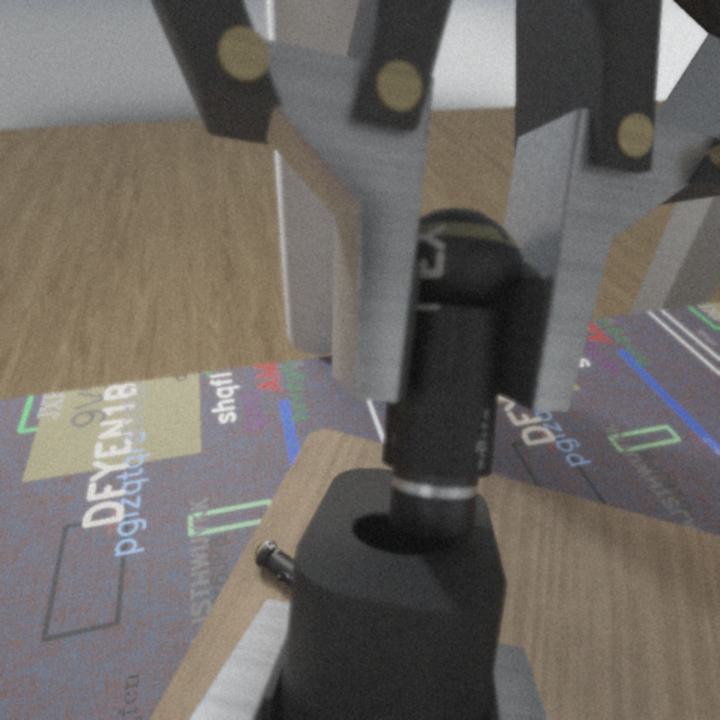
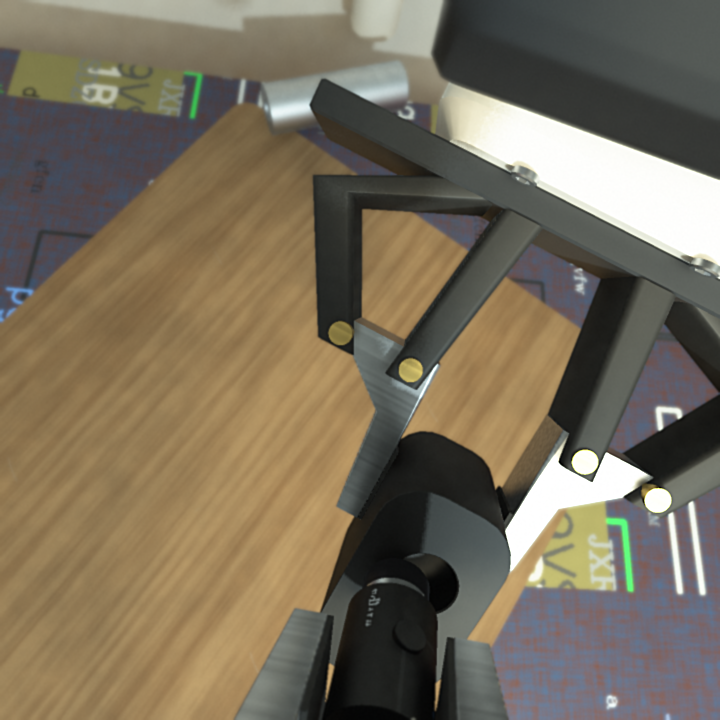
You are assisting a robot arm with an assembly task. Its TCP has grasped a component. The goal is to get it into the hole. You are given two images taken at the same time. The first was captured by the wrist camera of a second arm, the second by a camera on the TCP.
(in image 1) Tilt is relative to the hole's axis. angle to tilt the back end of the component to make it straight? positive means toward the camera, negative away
+8°
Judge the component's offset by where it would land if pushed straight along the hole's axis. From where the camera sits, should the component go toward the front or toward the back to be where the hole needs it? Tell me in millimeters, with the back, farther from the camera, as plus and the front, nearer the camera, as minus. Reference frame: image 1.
-1.9 mm
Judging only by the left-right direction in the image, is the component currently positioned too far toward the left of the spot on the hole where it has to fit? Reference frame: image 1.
No
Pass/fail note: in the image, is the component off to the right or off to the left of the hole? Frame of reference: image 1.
Off to the right
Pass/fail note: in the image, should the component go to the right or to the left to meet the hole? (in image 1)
To the left
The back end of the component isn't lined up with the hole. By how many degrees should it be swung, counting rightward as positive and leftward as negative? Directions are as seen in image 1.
+3°
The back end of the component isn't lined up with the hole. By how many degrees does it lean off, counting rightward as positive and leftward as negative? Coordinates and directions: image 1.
-3°
